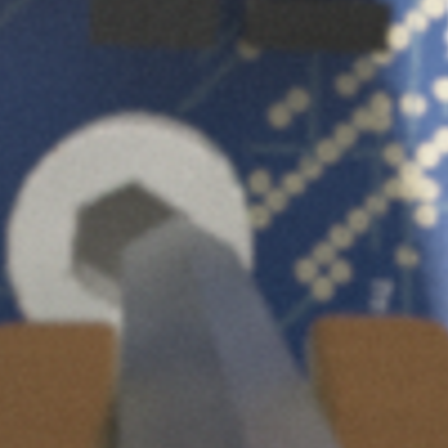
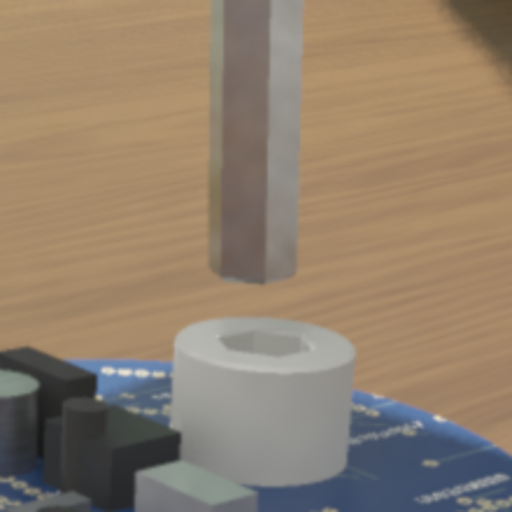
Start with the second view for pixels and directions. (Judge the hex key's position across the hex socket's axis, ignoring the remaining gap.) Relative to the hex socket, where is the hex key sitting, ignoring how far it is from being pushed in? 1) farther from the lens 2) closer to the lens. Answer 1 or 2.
1
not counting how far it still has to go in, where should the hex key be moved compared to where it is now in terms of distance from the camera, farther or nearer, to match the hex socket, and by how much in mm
nearer, 3.3 mm
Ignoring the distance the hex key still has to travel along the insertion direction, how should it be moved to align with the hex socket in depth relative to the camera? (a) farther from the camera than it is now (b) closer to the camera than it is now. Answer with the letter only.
b
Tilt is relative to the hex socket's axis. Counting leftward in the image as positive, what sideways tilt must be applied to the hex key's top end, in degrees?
-3°
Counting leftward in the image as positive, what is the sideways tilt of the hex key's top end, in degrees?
3°
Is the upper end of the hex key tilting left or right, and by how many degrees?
Left, 3 degrees
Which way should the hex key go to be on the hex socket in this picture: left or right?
right
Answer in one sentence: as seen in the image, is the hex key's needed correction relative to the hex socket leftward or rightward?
Its needed correction is rightward.
